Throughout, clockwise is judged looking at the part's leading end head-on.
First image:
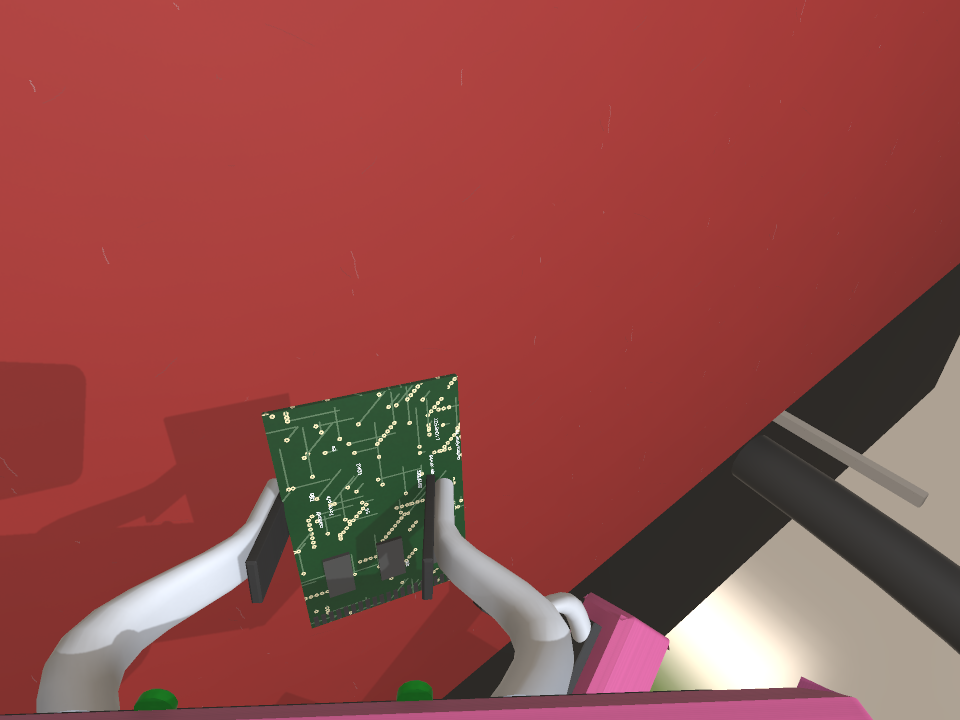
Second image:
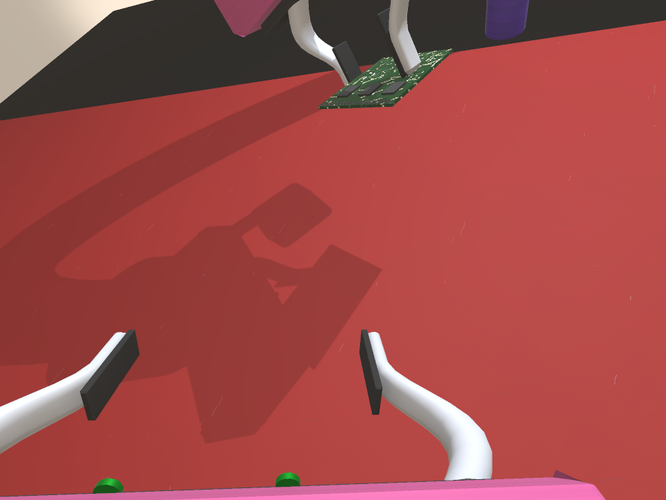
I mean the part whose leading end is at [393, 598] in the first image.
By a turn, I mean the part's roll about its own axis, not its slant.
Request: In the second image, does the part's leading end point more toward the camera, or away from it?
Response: Toward
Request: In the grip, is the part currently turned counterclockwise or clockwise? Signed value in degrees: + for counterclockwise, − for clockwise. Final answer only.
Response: -18.9
